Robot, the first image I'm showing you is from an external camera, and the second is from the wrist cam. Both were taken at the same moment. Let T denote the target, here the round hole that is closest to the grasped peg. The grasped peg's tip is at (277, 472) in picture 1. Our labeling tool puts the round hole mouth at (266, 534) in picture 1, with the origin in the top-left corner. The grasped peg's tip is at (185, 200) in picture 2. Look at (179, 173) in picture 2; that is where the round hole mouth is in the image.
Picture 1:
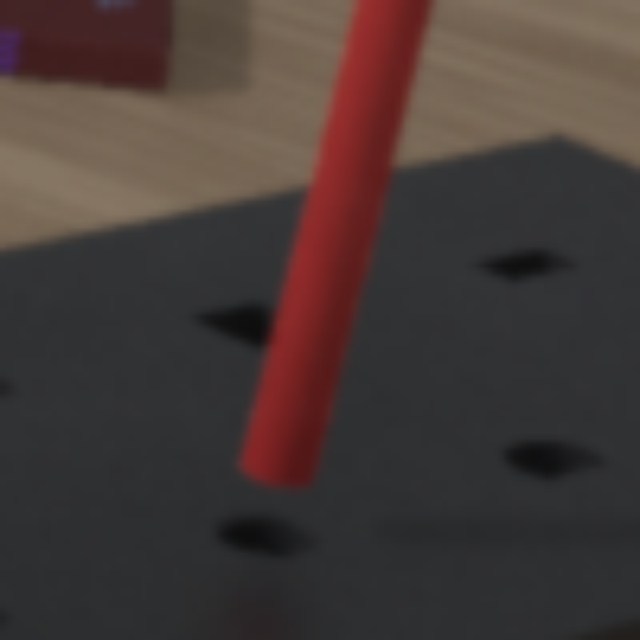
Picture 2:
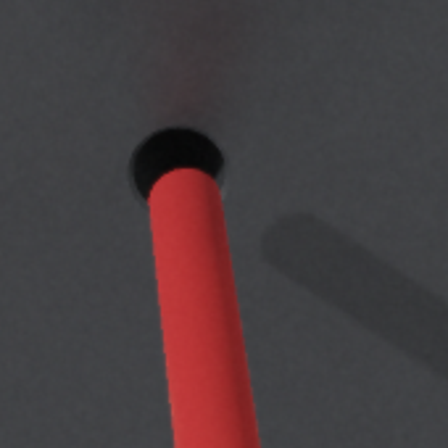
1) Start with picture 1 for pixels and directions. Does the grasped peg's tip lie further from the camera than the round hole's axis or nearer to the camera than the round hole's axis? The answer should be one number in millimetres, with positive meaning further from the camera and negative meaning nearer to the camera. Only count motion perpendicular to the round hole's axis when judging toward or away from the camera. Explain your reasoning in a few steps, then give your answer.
Picture 1: tip at (277, 472), round hole at (266, 534)
Picture 2: tip at (185, 200), round hole at (179, 173)
Let g be the gap along the axis, d the offset away from picture 1's camera, and s the offset to the right in picture 1
s ≈ 0.2 mm
In picture 1 it looks 4.6 mm out along the axis: 0.93 g + 0.36 d = 4.6
In picture 2 it looks 0.4 mm across the axis (right is positive): 0.8 d + 0.6 s = 0.4
Solving: g = 4.8 mm, d = 0.4 mm
Final answer: 0.4
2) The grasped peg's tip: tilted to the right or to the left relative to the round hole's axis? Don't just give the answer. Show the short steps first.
Tip at (277, 472)
30 mm back along its center line: (374, 84)
If it were straight, that would be at (323, 74)
The difference has a component of 51.7 px to the right
At about 14.29 px/mm, that's 51.7 / 14.29 = 3.6 mm
Its rear end leans asin(3.6 / 30) = 7° that way, so its tip points to the left
Final answer: Left
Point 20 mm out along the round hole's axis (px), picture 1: (296, 273)
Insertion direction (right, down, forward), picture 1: [-0.12, 0.92, 0.37]
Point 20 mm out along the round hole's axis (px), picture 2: (180, 296)
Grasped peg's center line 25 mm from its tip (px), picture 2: (211, 400)
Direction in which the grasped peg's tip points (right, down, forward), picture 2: [-0.07, -0.34, 0.94]
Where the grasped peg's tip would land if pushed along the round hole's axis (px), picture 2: (184, 173)
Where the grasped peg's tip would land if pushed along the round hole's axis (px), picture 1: (270, 533)
